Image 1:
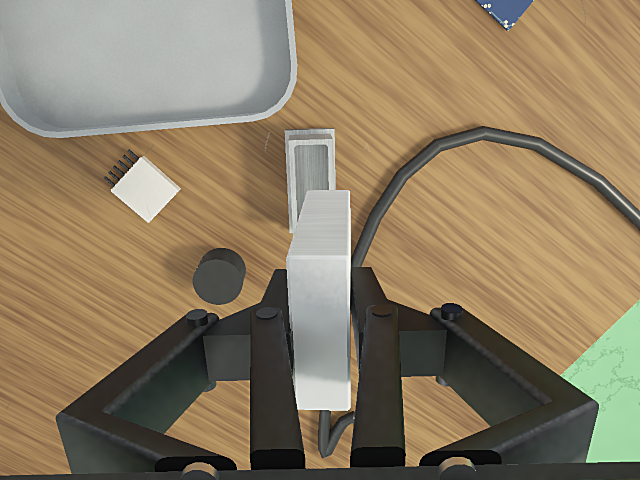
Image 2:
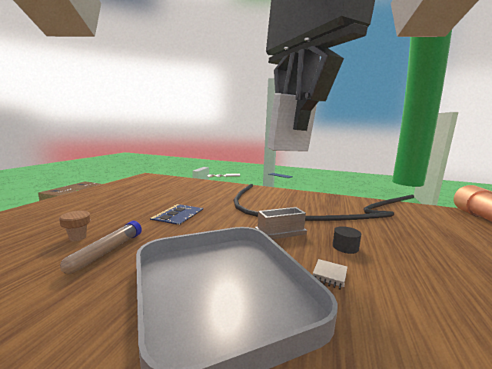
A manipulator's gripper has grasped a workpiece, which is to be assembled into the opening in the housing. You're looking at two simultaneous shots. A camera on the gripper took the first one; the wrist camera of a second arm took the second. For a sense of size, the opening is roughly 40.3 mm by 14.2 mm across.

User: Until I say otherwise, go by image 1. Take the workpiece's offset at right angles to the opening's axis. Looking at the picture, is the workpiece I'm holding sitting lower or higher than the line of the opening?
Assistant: lower
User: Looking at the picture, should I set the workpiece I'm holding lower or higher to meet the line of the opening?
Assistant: higher
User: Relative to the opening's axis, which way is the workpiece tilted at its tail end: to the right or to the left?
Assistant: left
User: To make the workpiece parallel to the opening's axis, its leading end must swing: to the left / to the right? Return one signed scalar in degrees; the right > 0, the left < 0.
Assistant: -6
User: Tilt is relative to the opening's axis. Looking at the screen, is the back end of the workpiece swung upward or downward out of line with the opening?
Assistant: downward
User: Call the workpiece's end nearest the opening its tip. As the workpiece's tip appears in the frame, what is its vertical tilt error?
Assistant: Tip tilted up
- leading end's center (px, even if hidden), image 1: (329, 250)
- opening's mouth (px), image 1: (312, 191)
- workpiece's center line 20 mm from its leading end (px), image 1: (326, 278)
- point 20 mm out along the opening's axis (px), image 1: (313, 204)
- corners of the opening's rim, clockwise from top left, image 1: (293, 145), (328, 144), (329, 235), (297, 236)
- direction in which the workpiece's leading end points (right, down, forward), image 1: [0.06, -0.37, 0.93]
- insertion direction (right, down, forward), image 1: [-0.04, -0.33, 0.94]
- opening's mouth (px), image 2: (282, 212)
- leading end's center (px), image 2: (287, 149)
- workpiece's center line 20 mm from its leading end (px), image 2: (291, 128)
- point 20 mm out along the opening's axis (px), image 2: (283, 193)
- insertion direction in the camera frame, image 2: [-0.03, 0.97, 0.25]
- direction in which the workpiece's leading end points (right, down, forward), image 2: [-0.10, 0.94, 0.33]
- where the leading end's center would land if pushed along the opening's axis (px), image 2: (283, 210)
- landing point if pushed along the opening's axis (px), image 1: (320, 199)
